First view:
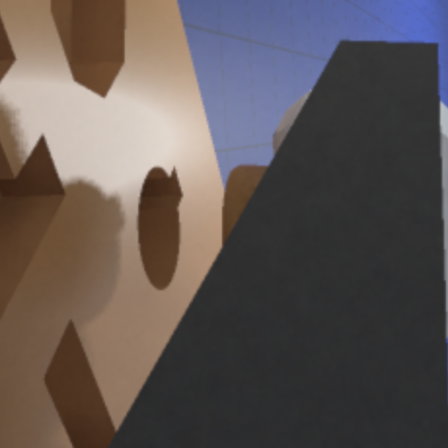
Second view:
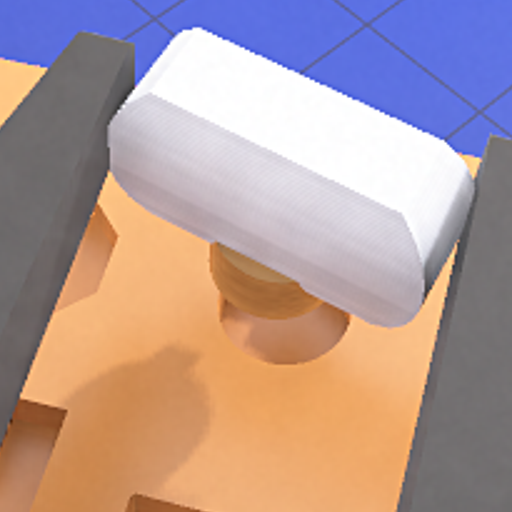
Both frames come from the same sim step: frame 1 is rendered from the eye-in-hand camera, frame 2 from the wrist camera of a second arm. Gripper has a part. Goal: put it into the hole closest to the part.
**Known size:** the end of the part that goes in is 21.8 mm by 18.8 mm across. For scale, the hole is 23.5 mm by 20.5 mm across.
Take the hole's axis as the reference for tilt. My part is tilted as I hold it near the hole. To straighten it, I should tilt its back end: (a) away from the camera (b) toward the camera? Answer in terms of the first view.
b

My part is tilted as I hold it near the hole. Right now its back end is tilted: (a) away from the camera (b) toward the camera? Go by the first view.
a

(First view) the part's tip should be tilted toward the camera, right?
no

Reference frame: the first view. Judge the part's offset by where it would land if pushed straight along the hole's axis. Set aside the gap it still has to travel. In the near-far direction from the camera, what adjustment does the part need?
Move it farther from the camera.

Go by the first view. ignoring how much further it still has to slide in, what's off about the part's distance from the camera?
it's too close

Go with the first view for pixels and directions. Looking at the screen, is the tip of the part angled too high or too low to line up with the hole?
Too high
